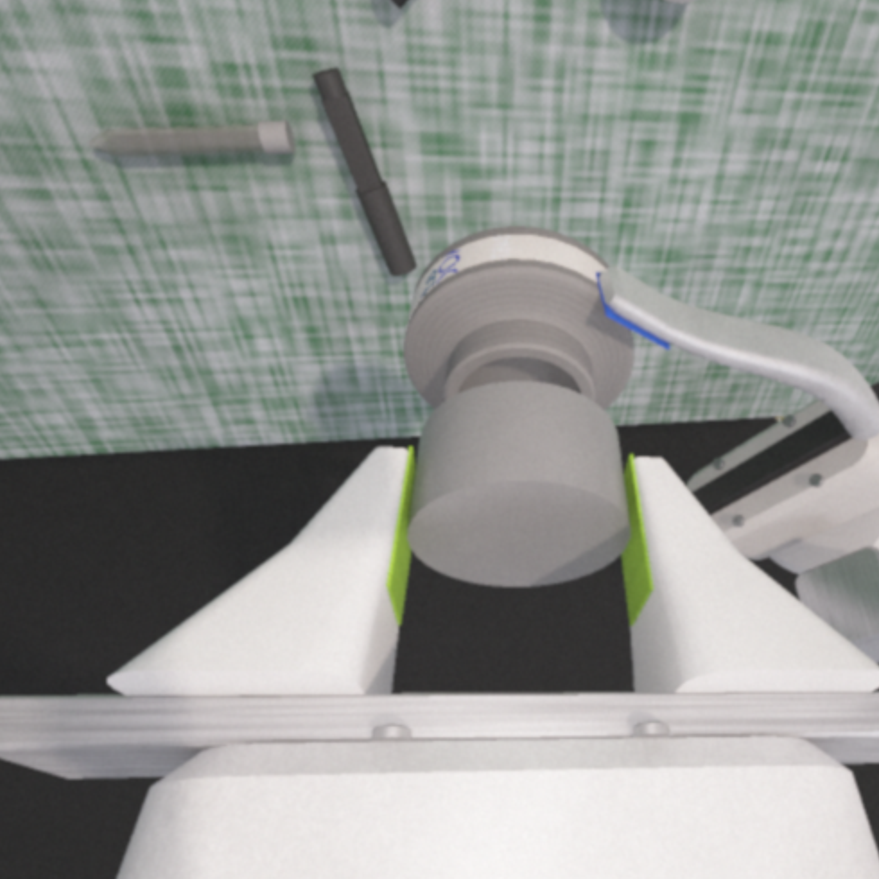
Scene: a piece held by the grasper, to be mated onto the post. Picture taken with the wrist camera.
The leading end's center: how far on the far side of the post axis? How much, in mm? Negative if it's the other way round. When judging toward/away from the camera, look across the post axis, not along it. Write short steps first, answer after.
Leading end at (520, 448), post at (520, 402)
Gap along the axis ≈ 22.6 mm
Pushed straight on, it lands at (520, 374)
Its miss has a component of 28.7 px to the near side
Scale that way ≈ 2.84 px/mm
Offset = 28.7 / 2.84 = 10.1 mm
=> -10.1
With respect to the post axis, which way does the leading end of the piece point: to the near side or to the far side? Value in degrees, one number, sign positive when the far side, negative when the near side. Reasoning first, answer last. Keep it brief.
Leading end at (520, 448)
20 mm back along its center line: (520, 530)
If it were straight, that would be at (519, 529)
The difference has a component of 1.0 px to the far side
At about 2.61 px/mm, that's 1.0 / 2.61 = 0.4 mm
Its back end leans asin(0.4 / 20) = 1° that way, so its leading end points to the near side
=> -1
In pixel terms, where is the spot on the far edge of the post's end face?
(520, 447)
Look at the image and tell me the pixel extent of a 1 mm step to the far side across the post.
2.7
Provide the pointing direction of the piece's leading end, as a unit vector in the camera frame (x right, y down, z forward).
[-0.04, -0.79, 0.61]
